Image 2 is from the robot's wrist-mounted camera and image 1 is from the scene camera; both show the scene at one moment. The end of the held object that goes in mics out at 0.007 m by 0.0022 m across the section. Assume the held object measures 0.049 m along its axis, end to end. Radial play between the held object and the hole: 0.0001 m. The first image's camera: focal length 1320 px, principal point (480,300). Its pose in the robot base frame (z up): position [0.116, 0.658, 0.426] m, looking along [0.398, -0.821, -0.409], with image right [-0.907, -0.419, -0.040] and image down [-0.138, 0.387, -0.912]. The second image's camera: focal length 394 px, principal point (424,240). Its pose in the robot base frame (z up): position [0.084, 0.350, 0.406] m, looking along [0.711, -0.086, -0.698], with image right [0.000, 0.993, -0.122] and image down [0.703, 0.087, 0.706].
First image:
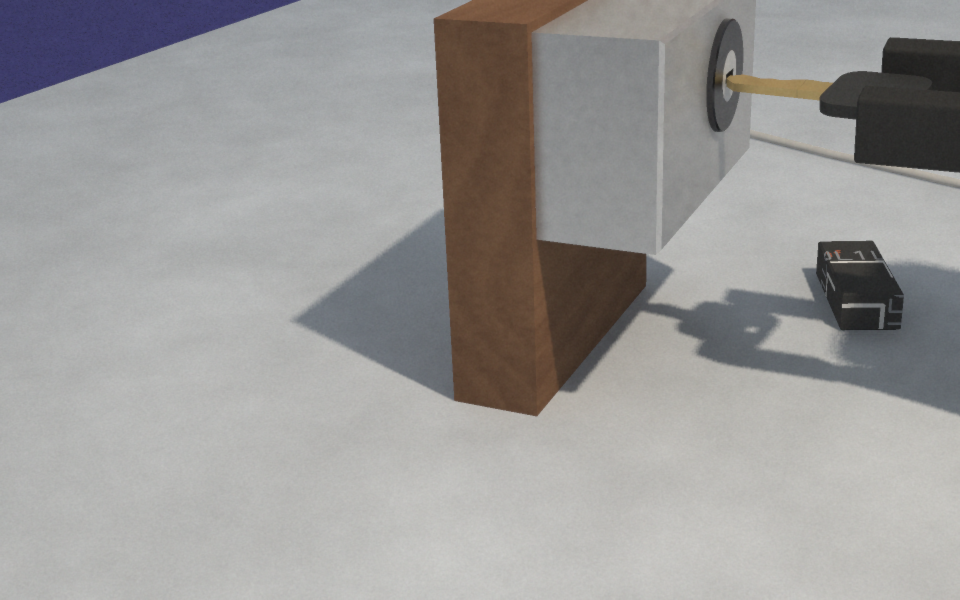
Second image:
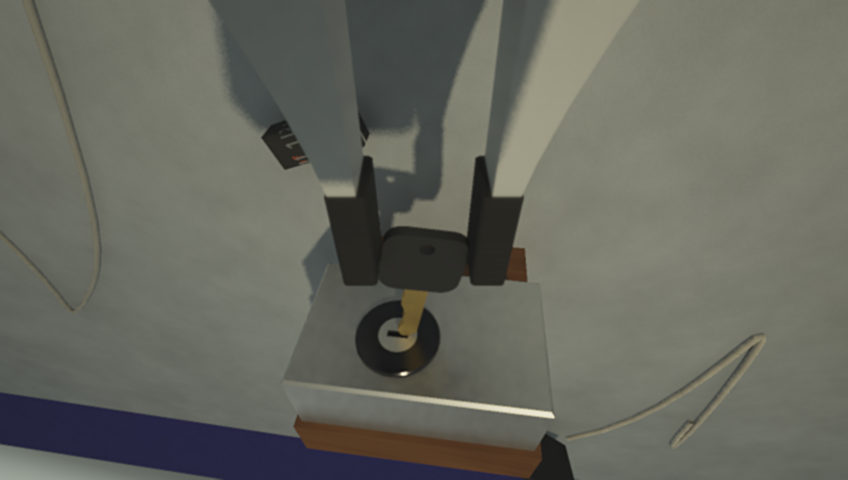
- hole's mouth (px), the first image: (729,75)
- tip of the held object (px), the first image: (728,81)
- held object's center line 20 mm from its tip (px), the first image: (803,88)
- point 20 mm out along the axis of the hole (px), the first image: (808,81)
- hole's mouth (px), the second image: (397,334)
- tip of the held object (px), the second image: (404,332)
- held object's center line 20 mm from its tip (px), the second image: (413,299)
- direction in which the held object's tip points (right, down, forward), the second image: [-0.16, 0.67, 0.73]
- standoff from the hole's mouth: 0 mm
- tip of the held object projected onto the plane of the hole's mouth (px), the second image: (404,333)
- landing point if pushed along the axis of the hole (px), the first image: (726,81)
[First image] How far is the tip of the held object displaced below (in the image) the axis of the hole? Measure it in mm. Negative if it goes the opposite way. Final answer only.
+1
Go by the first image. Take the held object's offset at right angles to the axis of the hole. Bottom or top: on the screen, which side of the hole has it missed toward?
bottom
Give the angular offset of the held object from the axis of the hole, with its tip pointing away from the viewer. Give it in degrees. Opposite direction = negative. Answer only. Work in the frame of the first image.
+10
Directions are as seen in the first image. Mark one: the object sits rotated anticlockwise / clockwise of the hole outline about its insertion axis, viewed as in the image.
anticlockwise
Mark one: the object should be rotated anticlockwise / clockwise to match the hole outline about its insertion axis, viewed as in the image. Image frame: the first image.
clockwise
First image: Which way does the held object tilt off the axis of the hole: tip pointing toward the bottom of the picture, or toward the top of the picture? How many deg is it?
1 deg up
